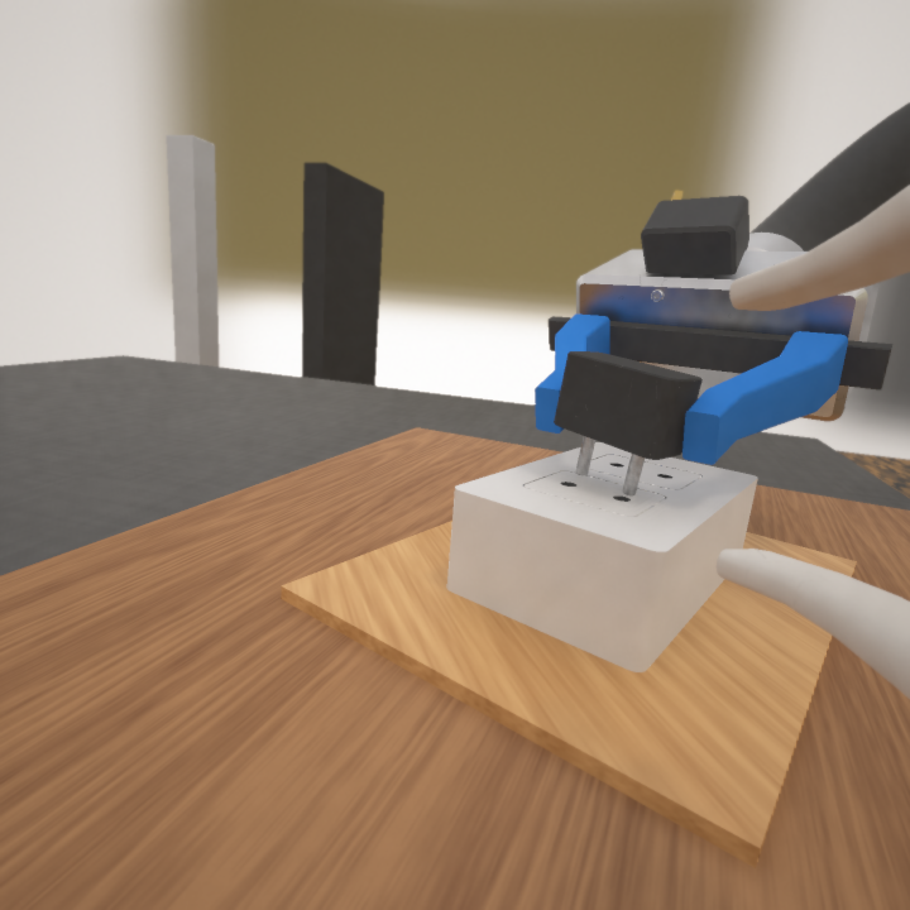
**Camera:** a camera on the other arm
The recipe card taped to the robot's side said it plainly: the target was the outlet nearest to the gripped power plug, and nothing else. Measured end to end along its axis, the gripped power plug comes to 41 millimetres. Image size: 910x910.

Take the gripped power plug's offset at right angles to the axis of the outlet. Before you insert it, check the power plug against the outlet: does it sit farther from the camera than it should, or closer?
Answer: Farther
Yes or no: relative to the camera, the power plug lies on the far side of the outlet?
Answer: Yes
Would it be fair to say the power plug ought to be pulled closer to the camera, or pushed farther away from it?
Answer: pulled
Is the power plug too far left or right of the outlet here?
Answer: right
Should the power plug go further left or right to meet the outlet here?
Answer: left
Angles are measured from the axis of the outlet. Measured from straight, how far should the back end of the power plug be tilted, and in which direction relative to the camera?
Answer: 2.0°, away from the camera
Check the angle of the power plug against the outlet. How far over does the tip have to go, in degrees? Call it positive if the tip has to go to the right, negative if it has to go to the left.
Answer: +4.8°
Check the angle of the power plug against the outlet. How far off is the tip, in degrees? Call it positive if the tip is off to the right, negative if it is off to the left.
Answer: -4.8°
